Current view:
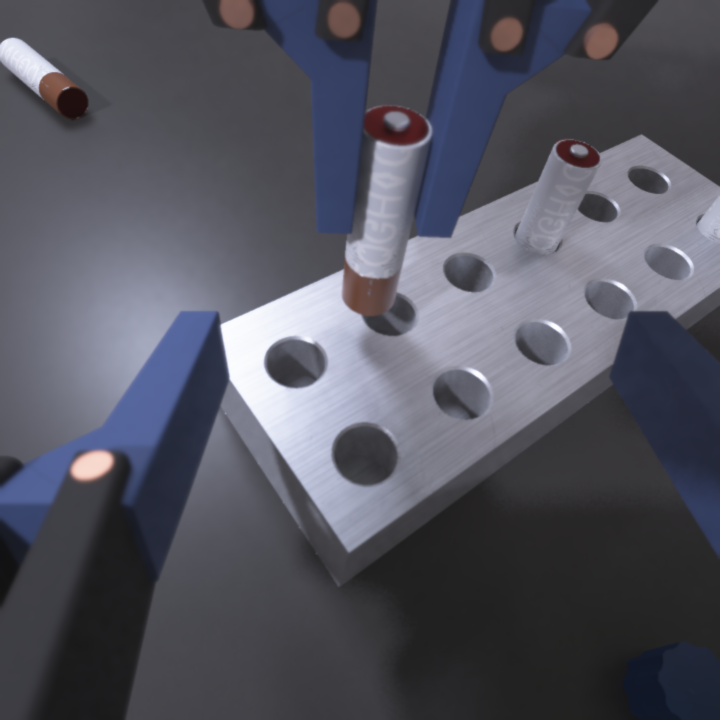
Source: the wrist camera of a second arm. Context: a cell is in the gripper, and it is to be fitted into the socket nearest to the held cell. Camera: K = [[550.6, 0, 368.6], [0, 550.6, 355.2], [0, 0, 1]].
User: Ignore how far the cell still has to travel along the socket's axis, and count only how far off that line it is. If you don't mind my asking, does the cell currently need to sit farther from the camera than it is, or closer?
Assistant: farther
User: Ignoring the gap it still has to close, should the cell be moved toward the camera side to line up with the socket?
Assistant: No
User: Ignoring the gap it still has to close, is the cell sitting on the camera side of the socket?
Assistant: Yes
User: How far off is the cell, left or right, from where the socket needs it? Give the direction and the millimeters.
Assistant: 6.8 mm left
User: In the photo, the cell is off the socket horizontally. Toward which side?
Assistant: The left side
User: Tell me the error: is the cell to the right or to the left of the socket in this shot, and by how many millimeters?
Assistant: To the left, 6.8 millimeters
